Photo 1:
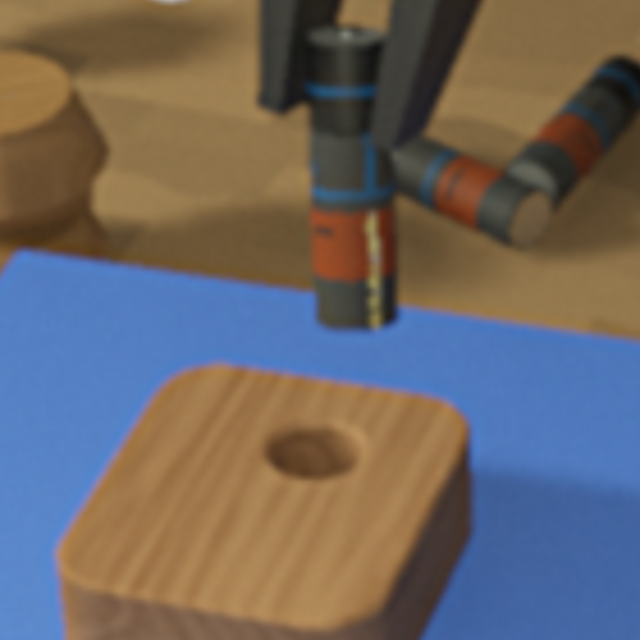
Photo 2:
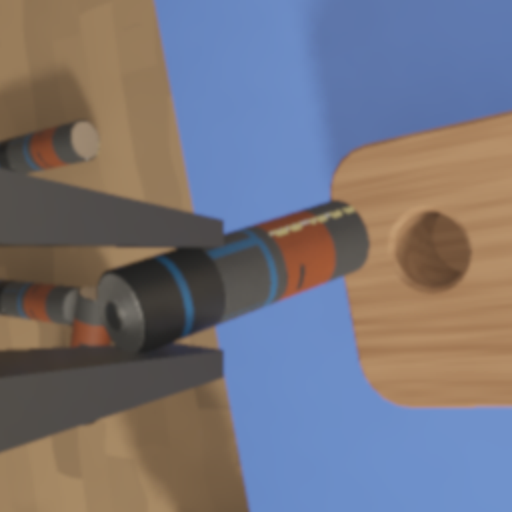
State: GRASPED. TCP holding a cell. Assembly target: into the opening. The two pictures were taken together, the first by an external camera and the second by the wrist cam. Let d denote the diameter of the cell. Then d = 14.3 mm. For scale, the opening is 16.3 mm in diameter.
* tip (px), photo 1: [357, 321]
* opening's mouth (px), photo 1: [315, 448]
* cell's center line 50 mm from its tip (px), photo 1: [347, 34]
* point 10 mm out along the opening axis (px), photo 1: [313, 401]
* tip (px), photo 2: [342, 236]
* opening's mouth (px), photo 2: [428, 250]
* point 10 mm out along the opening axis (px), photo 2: [407, 257]
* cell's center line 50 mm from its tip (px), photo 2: [119, 314]
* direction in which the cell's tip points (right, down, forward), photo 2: [0.78, -0.26, 0.57]
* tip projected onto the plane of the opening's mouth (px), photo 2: [398, 222]
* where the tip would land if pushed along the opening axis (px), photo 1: [362, 437]
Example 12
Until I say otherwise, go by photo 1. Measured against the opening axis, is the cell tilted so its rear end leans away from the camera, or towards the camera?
away
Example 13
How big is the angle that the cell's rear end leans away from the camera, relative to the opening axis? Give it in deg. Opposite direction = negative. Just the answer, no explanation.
17
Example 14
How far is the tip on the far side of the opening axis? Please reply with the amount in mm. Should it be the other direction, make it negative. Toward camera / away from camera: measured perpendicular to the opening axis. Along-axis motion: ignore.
3
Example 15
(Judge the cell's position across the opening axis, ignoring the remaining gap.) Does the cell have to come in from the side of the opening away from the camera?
Yes
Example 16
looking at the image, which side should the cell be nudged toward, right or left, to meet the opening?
left
